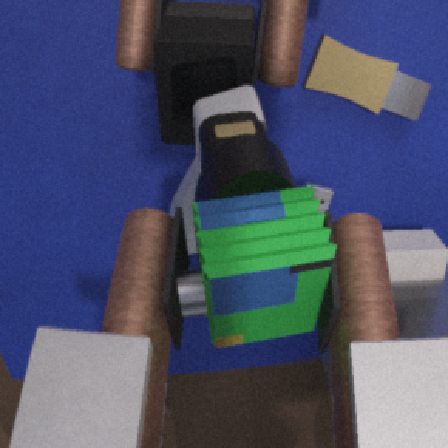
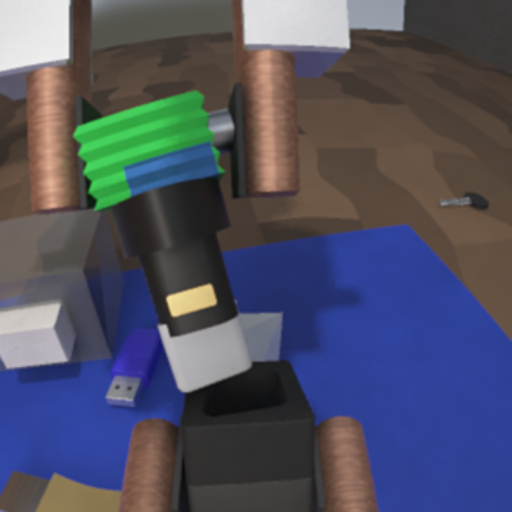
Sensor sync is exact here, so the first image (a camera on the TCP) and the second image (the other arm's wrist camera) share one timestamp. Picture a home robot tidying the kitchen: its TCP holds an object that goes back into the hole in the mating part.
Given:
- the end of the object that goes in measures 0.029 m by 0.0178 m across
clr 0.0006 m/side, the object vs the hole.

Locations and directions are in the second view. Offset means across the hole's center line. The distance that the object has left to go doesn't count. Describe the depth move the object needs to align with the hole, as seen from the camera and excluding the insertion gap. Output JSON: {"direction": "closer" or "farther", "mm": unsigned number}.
{"direction": "closer", "mm": 6.1}
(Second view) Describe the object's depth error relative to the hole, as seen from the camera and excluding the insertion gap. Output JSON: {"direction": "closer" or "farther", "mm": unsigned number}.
{"direction": "farther", "mm": 6.1}
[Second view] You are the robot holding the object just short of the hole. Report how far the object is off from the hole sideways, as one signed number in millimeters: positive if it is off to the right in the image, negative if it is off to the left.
-6.5 mm
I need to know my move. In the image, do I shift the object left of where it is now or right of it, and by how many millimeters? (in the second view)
Right of it, 6.5 mm
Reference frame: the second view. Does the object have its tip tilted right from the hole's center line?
Yes
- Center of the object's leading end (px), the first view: (223, 124)
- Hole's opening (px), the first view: (203, 98)
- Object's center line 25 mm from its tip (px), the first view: (239, 187)
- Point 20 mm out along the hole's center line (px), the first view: (196, 144)
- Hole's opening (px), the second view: (243, 388)
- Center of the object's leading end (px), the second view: (215, 364)
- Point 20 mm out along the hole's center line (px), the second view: (239, 305)
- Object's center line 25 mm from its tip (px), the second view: (186, 267)
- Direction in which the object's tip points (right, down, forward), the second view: [0.26, 0.91, 0.31]
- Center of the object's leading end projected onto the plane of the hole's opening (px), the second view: (216, 380)
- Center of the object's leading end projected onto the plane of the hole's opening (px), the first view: (224, 115)
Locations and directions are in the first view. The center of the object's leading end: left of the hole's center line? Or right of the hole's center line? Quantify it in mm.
Right, 7.0 mm
